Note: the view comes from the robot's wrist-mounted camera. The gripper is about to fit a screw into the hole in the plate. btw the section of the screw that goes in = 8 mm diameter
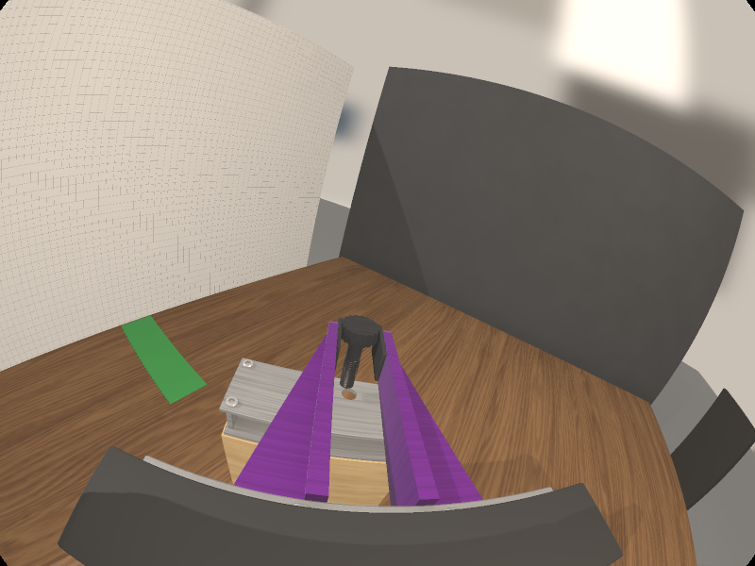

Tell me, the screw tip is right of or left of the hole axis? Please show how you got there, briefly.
Bottom at [346, 384], hole at [349, 394]
Gap along the axis ≈ 11.4 mm
Pushed straight in, it lands at [342, 397]
Its miss has a component of 5.3 px left
Scale that way ≈ 1.72 px/mm
Offset = 5.3 / 1.72 = 3.1 mm
Answer: Left

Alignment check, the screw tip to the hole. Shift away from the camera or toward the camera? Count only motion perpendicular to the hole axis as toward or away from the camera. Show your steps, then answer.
Bottom at [346, 384], hole at [349, 394]
Gap along the axis ≈ 11.4 mm
Pushed straight in, it lands at [342, 397]
Its miss has a component of 5.3 px toward the camera
Scale that way ≈ 1.21 px/mm
Offset = 5.3 / 1.21 = 4.4 mm
Answer: Away

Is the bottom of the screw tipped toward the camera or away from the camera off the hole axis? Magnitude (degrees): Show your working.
If it were straight, the screw would be seen about 46° from end-on
It's seen about 49° from end-on
Its tail end leans 49 - 46 = 3° away from the camera, so its bottom points toward the camera
Answer: 3 deg toward

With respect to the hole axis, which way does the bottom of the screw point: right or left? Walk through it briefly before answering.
Bottom at [346, 384]
30 mm back along its center line: [357, 340]
If it were straight, that would be at [358, 342]
The difference has a component of 1.8 px left
At about 2.02 px/mm, that's 1.8 / 2.02 = 0.9 mm
Its tail end leans asin(0.9 / 30) = 2° that way, so its bottom points right
Answer: Right
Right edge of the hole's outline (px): [356, 396]
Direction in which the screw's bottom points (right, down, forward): [-0.23, 0.91, 0.34]
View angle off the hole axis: 45 deg
